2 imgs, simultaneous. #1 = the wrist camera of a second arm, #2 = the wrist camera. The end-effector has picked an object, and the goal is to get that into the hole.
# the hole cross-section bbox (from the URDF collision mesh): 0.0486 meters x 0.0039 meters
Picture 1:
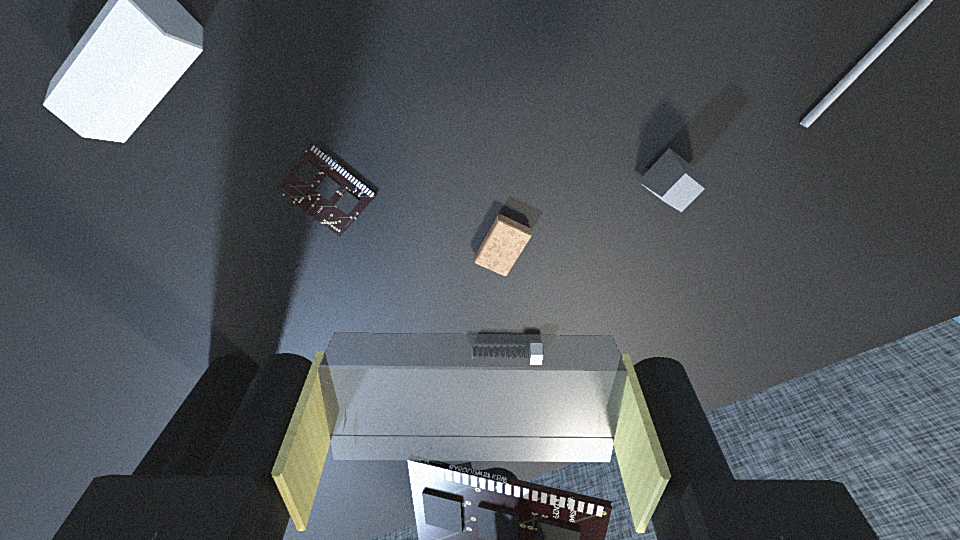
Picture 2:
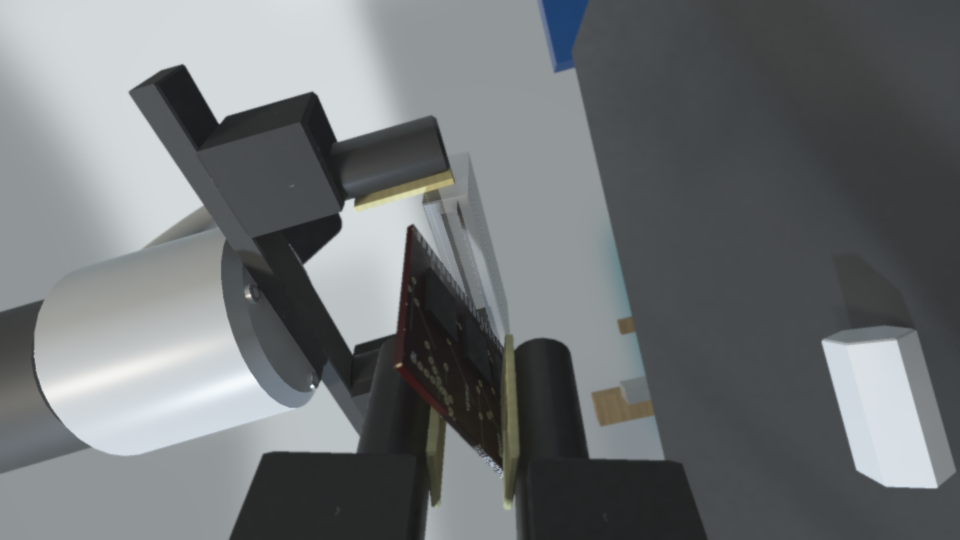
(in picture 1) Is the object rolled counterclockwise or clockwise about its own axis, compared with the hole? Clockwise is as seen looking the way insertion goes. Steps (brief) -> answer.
Across its leading end, its midline runs from (410, 457) to (610, 503)
Matched to the hole, that would run from (403, 480) to (607, 478)
So it's rolled about 15° counterclockwise
Final answer: counterclockwise
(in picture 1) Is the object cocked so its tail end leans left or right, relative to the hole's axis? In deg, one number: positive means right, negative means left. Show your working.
Leading end at (505, 479)
20 mm back along its center line: (504, 530)
If it were straight, that would be at (502, 536)
The difference has a component of 1.9 px right
At about 4.11 px/mm, that's 1.9 / 4.11 = 0.5 mm
Its tail end leans asin(0.5 / 20) = 1° that way, so its leading end points left
Final answer: 1
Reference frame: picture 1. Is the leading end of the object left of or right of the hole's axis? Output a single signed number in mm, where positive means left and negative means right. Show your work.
Leading end at (505, 479), hole at (472, 441)
Gap along the axis ≈ 11.4 mm
Pushed straight in, it lands at (507, 442)
Its miss has a component of 35.2 px right
Scale that way ≈ 4.72 px/mm
Offset = 35.2 / 4.72 = 7.5 mm
Final answer: -7.5
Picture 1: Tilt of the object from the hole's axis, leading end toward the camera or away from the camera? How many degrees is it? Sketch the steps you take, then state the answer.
Leading end at (505, 479)
20 mm back along its center line: (504, 530)
If it were straight, that would be at (502, 536)
The difference has a component of 5.5 px away from the camera
At about 3.9 px/mm, that's 5.5 / 3.9 = 1.4 mm
Its tail end leans asin(1.4 / 20) = 4° that way, so its leading end points toward the camera
Final answer: toward, 4 degrees
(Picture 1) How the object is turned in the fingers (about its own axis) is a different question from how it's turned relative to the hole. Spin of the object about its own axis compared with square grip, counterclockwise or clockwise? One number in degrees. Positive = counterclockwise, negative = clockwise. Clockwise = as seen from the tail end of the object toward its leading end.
30
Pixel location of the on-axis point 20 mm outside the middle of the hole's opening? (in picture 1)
(471, 503)
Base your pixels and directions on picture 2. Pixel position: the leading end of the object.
(464, 298)
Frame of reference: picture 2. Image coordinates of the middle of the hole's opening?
(472, 290)
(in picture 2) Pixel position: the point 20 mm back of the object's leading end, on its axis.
(469, 360)
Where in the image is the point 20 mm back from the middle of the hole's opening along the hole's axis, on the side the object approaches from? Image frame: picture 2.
(472, 346)
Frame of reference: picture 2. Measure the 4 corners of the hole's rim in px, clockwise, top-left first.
(440, 214), (456, 211), (498, 350), (485, 352)
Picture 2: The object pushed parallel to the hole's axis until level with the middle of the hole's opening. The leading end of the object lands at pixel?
(465, 268)
